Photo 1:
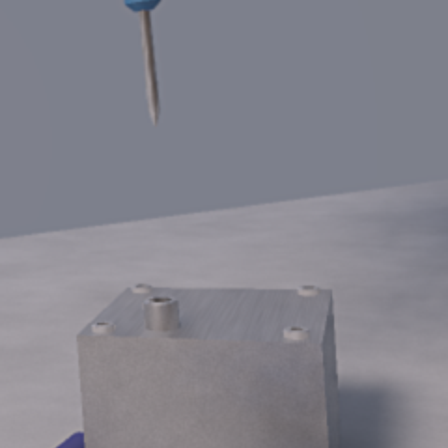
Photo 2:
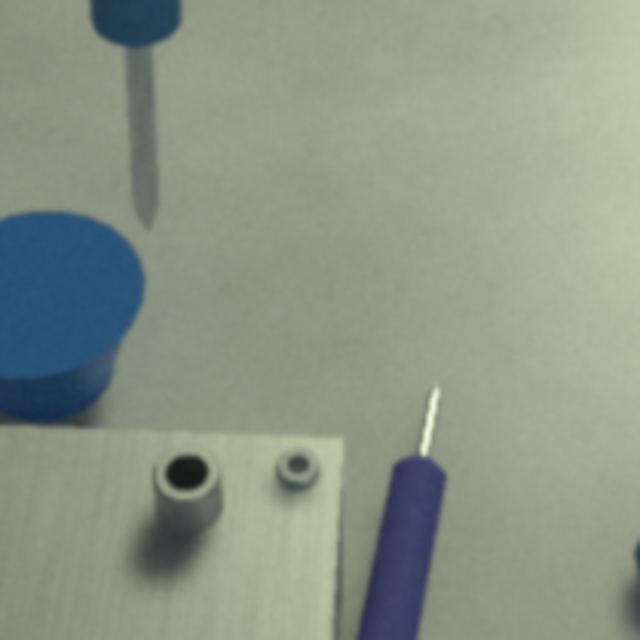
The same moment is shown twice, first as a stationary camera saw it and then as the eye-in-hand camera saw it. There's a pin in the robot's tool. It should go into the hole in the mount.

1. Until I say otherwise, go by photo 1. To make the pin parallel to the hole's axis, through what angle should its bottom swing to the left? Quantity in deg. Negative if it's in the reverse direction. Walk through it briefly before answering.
Bottom at (155, 126)
30 mm back along its center line: (143, 5)
If it were straight, that would be at (147, 4)
The difference has a component of 4.0 px to the left
At about 4.26 px/mm, that's 4.0 / 4.26 = 0.9 mm
Its tail end leans asin(0.9 / 30) = 2° that way, so its bottom points to the right
=> 2

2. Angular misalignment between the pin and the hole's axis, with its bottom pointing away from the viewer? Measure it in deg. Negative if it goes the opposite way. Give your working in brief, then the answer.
If it were straight, the pin would be seen about 87° from end-on
It's seen about 88° from end-on
Its tail end leans 88 - 87 = 1° away from the viewer, so its bottom points toward the viewer
=> -1
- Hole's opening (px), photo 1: (160, 299)
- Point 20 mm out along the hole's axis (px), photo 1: (154, 220)
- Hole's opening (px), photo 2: (186, 472)
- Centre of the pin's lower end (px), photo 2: (147, 231)
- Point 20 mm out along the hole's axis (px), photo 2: (177, 370)
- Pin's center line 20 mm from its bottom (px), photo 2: (141, 96)
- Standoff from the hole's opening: 43.1 mm
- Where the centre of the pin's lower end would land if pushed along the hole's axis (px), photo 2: (171, 469)
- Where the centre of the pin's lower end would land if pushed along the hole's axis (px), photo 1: (168, 300)
